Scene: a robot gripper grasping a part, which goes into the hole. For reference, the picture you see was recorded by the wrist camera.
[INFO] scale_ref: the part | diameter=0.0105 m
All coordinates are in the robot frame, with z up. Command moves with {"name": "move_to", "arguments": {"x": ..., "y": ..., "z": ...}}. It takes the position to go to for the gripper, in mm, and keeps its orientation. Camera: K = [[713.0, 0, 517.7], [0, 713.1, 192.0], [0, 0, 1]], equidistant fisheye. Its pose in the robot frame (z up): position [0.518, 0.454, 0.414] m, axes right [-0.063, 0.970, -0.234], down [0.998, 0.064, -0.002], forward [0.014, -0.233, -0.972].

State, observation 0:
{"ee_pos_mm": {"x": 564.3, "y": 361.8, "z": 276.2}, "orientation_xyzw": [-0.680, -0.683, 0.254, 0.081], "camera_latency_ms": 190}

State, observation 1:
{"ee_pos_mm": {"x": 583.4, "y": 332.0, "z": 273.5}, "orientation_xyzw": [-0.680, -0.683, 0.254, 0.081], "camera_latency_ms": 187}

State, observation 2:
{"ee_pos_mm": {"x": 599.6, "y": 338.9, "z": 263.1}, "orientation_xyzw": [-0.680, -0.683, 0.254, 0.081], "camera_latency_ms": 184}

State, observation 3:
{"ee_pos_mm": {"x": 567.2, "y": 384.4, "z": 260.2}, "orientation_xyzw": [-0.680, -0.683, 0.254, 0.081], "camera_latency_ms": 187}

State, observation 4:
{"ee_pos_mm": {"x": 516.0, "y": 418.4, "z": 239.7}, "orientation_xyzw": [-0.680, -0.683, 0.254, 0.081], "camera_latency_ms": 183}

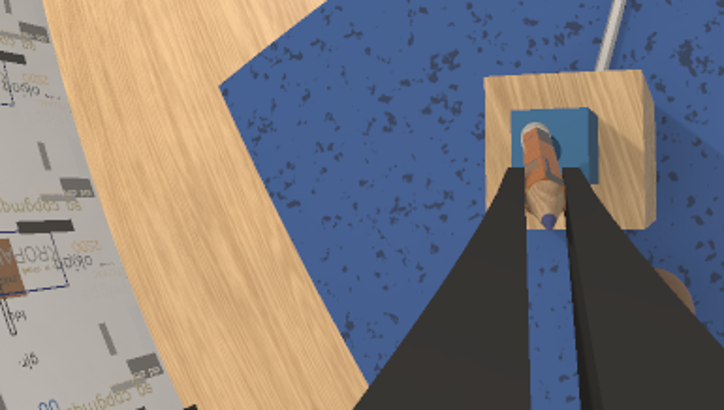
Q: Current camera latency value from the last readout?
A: 183 ms
